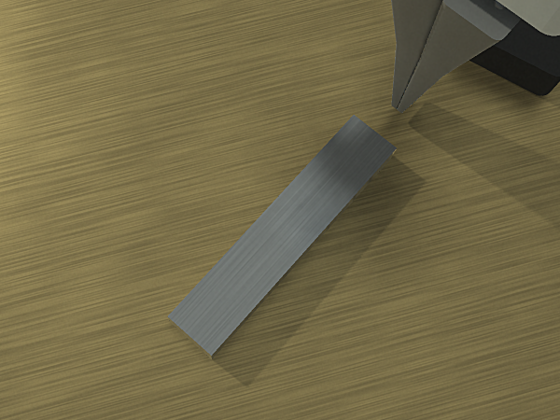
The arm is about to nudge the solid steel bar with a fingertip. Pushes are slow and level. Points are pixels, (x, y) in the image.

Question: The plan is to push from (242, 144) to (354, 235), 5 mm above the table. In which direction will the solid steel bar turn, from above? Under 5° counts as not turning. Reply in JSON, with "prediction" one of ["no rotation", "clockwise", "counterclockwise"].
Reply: {"prediction": "clockwise"}
